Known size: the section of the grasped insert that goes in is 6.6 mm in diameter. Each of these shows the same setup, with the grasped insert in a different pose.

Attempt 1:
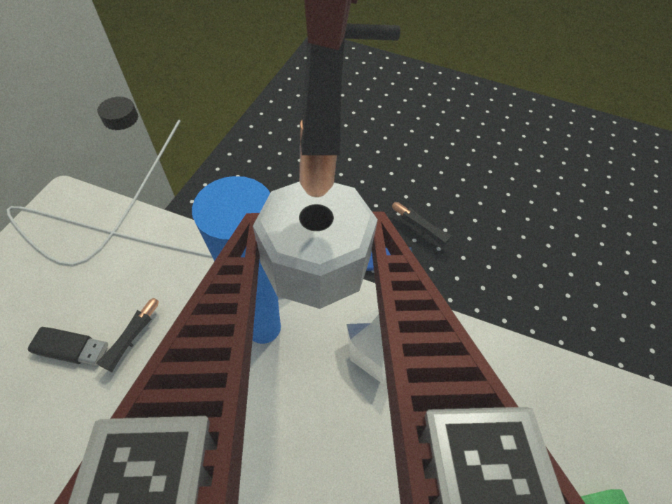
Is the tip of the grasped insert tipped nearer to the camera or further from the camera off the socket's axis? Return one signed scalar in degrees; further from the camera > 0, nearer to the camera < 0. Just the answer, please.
-5.4

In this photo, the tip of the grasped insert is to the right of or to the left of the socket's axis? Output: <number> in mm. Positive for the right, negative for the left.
0.0

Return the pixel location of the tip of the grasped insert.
(316, 189)

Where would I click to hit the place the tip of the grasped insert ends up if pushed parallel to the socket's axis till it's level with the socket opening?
(316, 217)

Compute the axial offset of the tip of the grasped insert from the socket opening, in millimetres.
8.6

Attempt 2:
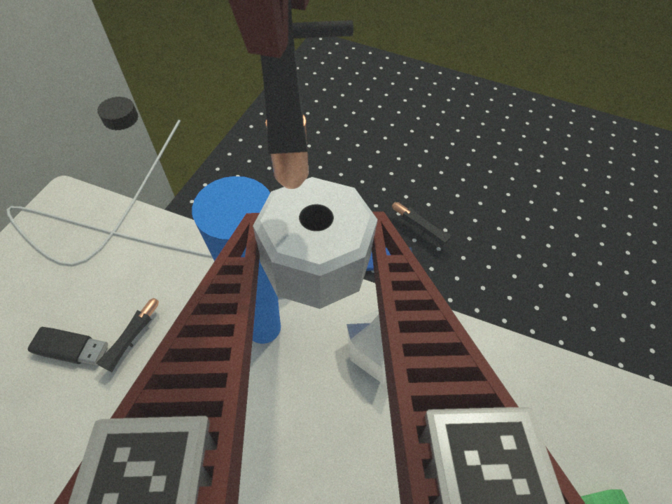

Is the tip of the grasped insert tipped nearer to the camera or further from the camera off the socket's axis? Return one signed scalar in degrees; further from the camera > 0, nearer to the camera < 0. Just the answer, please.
1.7

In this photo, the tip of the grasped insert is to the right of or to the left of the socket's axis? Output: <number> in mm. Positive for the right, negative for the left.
-4.7

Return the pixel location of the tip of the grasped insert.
(292, 180)

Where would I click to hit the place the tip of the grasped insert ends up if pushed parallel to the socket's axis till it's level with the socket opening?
(294, 211)

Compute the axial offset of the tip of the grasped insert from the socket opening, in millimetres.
9.3

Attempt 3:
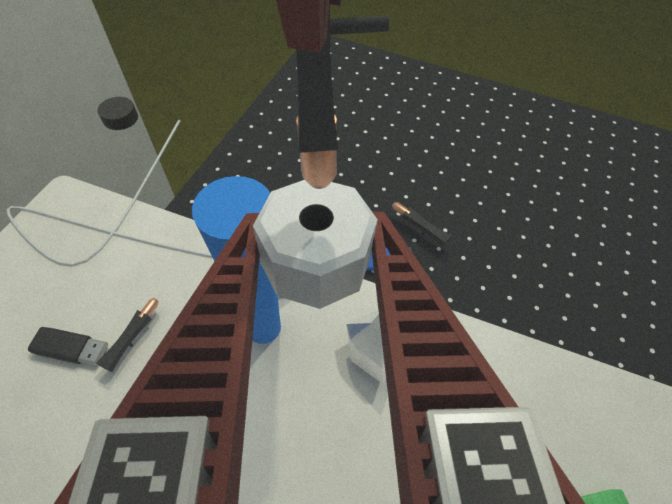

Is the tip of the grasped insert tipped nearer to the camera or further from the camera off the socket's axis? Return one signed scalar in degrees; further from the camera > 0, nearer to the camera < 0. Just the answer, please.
0.6

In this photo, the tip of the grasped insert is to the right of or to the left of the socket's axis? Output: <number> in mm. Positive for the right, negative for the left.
0.6

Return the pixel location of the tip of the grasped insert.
(319, 180)

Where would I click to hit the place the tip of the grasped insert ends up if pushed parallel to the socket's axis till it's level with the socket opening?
(319, 212)

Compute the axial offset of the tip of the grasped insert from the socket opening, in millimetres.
9.7
